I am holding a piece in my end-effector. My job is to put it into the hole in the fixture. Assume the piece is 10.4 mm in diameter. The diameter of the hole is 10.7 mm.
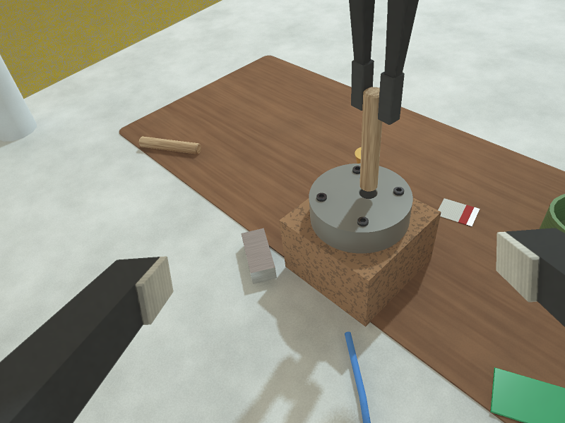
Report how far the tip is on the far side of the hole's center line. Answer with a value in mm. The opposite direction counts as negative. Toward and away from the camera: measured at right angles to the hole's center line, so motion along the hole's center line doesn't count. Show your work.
Tip at (368, 186), hole at (368, 192)
Gap along the axis ≈ 8.1 mm
Pushed straight in, it lands at (367, 196)
Its miss has a component of 4.3 px nearer to the camera
Scale that way ≈ 1.1 px/mm
Offset = 4.3 / 1.1 = 3.9 mm
=> -3.9

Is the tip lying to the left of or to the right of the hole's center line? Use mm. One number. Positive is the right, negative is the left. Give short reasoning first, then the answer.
Tip at (368, 186), hole at (368, 192)
Gap along the axis ≈ 8.1 mm
Pushed straight in, it lands at (367, 196)
Its miss has a component of 0.1 px to the left
Scale that way ≈ 1.67 px/mm
Offset = 0.1 / 1.67 = 0.1 mm
=> -0.1

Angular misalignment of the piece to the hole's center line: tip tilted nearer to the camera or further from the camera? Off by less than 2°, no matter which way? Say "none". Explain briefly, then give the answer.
Tip at (368, 186)
50 mm back along its center line: (372, 113)
If it were straight, that would be at (372, 113)
The difference has a component of 0.0 px further from the camera
At about 1.06 px/mm, that's 0.0 / 1.06 = 0.0 mm
Its upper end leans asin(0.0 / 50) = 0° that way
=> none
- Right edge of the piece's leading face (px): (375, 187)
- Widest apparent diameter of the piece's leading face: 15 px
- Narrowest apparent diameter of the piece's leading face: 9 px
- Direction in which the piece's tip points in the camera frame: [0.09, 0.71, 0.69]
